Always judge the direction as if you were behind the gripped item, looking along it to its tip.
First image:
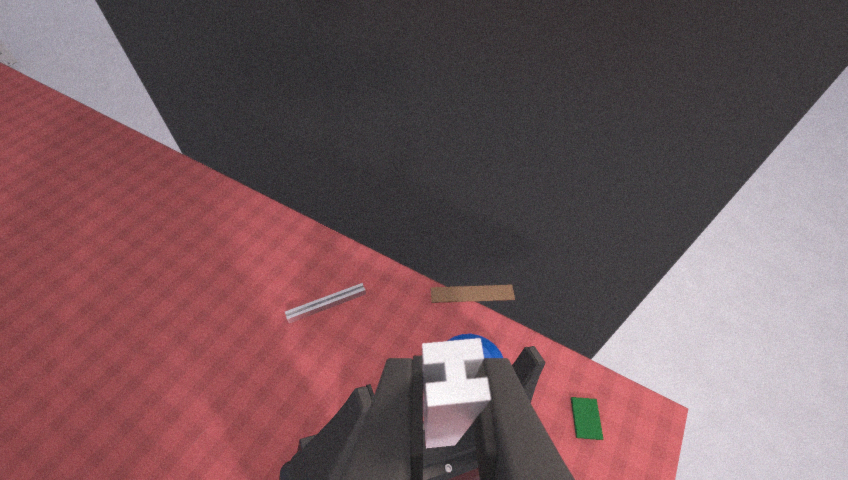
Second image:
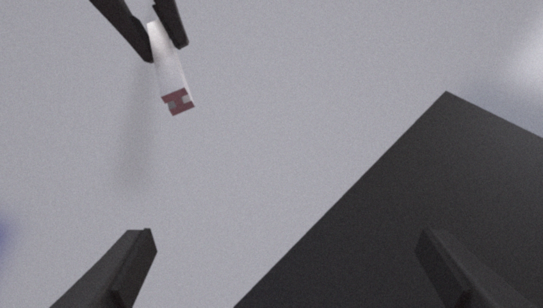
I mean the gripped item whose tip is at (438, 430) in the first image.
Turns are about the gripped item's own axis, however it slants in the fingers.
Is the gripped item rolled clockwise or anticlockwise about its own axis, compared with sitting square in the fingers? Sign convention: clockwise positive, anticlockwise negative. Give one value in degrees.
-5
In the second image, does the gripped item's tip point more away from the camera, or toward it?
toward
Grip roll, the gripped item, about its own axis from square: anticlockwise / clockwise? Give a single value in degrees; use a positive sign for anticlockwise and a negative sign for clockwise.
5
